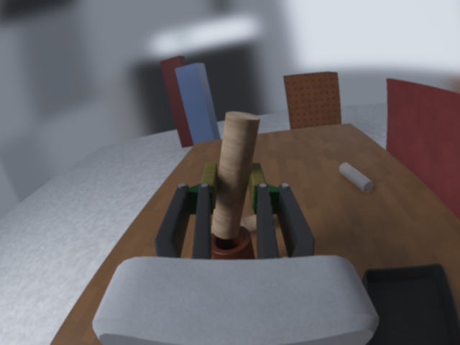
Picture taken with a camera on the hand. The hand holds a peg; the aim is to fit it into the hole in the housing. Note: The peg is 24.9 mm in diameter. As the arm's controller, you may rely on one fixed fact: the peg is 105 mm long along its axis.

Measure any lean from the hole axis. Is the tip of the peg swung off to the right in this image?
No.

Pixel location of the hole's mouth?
(228, 238)

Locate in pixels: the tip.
(225, 229)

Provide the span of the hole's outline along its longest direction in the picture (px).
29 px

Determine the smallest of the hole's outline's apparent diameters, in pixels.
19 px

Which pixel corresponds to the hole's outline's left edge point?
(214, 241)

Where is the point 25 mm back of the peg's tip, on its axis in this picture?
(228, 208)

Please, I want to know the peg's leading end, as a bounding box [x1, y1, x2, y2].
[211, 221, 238, 239]

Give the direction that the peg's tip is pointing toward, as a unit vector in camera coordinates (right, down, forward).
[-0.13, 0.89, 0.43]

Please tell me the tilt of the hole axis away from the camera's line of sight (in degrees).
49 deg

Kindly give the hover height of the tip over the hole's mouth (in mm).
11.0 mm

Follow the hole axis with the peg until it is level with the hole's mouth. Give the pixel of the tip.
(227, 238)

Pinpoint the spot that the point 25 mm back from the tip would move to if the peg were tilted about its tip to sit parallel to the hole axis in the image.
(219, 208)

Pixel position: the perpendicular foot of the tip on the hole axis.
(226, 229)
